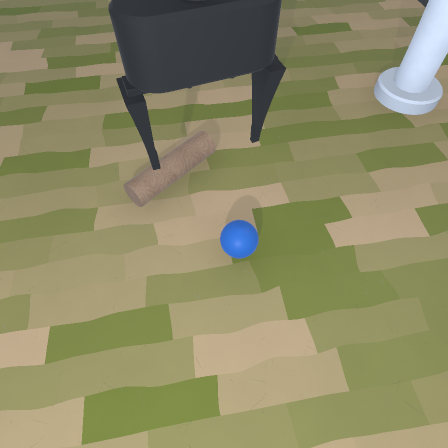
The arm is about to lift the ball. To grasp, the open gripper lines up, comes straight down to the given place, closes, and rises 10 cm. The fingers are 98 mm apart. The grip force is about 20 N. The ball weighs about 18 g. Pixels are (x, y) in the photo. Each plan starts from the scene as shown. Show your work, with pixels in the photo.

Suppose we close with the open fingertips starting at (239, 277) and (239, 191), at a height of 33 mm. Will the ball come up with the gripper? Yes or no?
Way in: clear.
The fingers overlap it by 5 mm from their tips.
They meet a corner or a slope.
That's too steep for friction to hold.
Answer: No

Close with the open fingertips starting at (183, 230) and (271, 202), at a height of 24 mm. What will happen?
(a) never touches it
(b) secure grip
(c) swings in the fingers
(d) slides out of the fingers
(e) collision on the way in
Way in: clear.
Between the pads: nothing. They close 5 mm to the side of it.
Answer: a
